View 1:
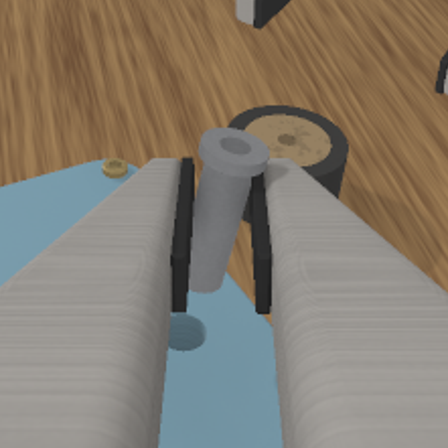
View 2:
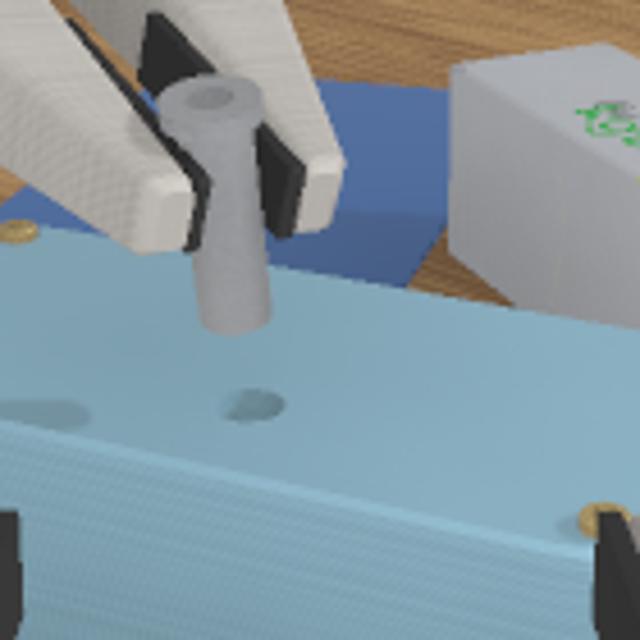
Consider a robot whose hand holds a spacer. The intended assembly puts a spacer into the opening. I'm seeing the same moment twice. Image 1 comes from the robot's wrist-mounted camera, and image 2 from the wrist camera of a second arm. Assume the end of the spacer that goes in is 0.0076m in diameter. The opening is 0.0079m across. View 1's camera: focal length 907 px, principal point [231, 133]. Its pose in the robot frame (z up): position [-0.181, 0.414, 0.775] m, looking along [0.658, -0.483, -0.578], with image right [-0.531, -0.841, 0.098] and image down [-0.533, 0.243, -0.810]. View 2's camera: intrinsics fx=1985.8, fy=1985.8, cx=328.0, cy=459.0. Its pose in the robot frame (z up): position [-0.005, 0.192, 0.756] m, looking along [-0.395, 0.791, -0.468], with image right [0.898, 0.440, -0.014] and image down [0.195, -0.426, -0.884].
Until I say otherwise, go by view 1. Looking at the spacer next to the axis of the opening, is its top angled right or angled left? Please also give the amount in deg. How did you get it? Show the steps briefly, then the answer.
Bottom at [199, 277]
20 mm back along its center line: [228, 172]
If it were straight, that would be at [209, 177]
The difference has a component of 18.0 px right
At about 6.86 px/mm, that's 18.0 / 6.86 = 2.6 mm
Its top leans asin(2.6 / 20) = 7° that way, so its bottom points left
Final answer: right, 7°

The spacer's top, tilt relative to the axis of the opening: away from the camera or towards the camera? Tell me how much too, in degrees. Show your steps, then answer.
Bottom at [199, 277]
20 mm back along its center line: [228, 172]
If it were straight, that would be at [209, 177]
The difference has a component of 9.4 px away from the camera
At about 4.23 px/mm, that's 9.4 / 4.23 = 2.2 mm
Its top leans asin(2.2 / 20) = 6° that way, so its bottom points towards the camera
Final answer: away, 6°

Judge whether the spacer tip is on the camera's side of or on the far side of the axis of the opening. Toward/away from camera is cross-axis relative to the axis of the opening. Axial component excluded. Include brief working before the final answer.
View 1: bottom at [199, 277], opening at [182, 332]
View 2: bottom at [236, 314], opening at [248, 405]
Let g be the gap along the axis, d the offset away from view 1's camera, and s the offset to the right in view 1
s ≈ 1.7 mm
In view 1 it looks 8.6 mm out along the axis: 0.67 g + 0.74 d - 0.01 s = 8.6
In view 2 it looks 9.3 mm out along the axis: 0.9 g - 0.4 d - 0.2 s = 9.3
Solving: g = 11.3 mm, d = 1.4 mm
Final answer: far side

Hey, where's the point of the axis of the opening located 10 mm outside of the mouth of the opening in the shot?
[187, 288]

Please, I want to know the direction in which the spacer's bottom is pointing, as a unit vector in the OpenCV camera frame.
[-0.23, 0.85, 0.48]

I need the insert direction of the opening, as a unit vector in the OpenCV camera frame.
[-0.10, 0.81, 0.58]

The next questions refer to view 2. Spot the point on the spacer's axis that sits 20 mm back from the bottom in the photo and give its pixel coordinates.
[214, 141]

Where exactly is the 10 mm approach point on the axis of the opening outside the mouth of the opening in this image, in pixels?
[245, 318]

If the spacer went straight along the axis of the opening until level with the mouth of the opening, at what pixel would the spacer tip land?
[239, 413]

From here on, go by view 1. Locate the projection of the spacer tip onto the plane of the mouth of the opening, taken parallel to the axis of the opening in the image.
[193, 327]
